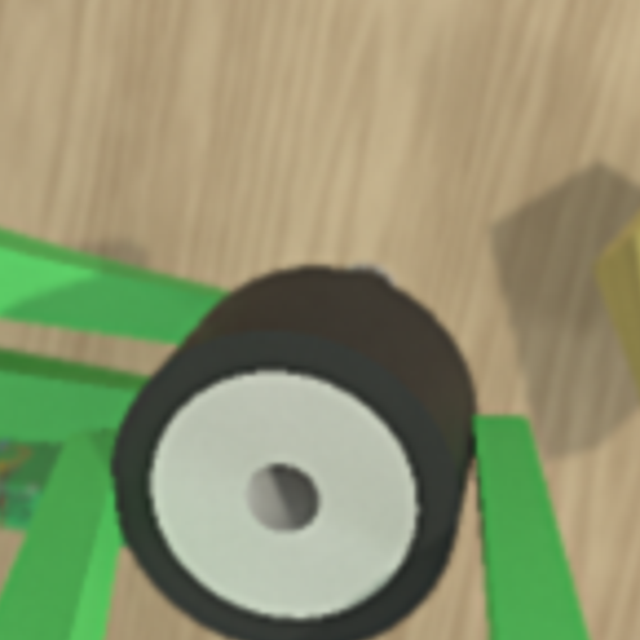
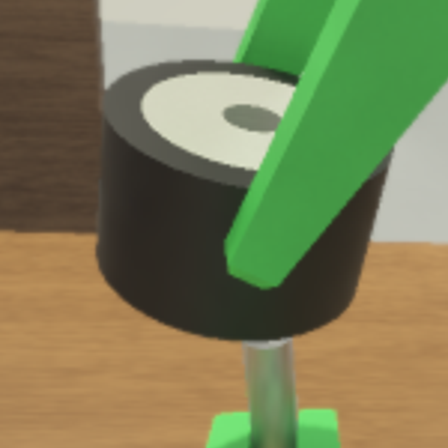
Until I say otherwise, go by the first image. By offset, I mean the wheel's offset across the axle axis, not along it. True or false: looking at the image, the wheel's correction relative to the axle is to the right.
False

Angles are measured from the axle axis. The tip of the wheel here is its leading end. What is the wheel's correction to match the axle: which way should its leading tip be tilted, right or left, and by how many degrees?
Left, 8 degrees

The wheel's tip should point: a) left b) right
a

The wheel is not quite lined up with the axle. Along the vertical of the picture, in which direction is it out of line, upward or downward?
Upward

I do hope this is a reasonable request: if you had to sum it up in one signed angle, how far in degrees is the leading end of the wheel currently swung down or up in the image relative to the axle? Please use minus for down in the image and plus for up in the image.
+12°
